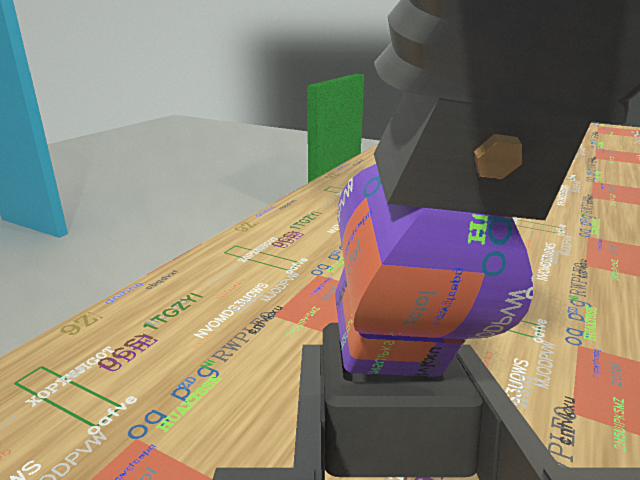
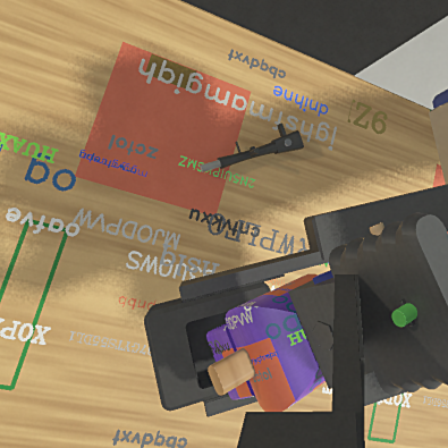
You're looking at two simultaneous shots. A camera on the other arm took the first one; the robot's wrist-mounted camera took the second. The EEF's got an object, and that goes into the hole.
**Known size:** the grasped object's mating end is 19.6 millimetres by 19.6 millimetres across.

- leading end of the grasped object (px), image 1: [385, 333]
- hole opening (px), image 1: [387, 357]
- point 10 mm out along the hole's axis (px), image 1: [389, 313]
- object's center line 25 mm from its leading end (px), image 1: [428, 244]
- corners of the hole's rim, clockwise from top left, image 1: [339, 338], [424, 338], [446, 381], [343, 381]
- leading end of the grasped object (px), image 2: [244, 352]
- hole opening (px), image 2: [225, 346]
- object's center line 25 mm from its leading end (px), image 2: [296, 338]
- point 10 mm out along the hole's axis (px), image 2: [227, 354]
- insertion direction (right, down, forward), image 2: [-0.25, 0.09, 0.96]
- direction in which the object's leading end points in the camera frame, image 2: [-0.63, 0.36, 0.68]
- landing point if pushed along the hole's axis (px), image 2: [242, 346]
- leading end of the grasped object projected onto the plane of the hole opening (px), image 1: [384, 368]
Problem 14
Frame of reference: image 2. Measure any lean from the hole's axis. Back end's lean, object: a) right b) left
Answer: a
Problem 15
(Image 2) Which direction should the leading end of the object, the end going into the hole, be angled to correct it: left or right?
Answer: right
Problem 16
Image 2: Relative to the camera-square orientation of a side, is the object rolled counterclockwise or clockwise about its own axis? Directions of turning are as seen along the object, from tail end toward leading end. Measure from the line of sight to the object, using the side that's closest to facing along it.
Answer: counterclockwise
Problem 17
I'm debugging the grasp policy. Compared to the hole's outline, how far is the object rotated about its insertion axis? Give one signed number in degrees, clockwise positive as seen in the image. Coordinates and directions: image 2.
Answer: -7°
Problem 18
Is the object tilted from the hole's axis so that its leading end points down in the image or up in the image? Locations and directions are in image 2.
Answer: down
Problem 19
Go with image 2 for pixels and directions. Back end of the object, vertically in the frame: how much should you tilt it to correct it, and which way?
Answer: 17°, down
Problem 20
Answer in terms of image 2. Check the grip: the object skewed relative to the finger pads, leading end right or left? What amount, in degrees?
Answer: 40° left
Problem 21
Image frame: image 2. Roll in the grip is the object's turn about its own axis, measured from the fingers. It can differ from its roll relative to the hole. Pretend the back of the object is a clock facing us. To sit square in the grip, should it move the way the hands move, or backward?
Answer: It should move the way the hands move, 31°.
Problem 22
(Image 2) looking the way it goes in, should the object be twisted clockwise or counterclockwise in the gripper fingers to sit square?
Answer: clockwise
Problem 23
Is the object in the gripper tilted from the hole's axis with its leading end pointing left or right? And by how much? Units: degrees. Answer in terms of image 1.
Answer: 15° left
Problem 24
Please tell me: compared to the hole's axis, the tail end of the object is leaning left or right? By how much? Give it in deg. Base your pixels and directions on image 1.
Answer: 15° right
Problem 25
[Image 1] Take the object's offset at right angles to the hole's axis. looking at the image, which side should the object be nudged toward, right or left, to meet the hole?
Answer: right
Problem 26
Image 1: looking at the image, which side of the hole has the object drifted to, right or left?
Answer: left
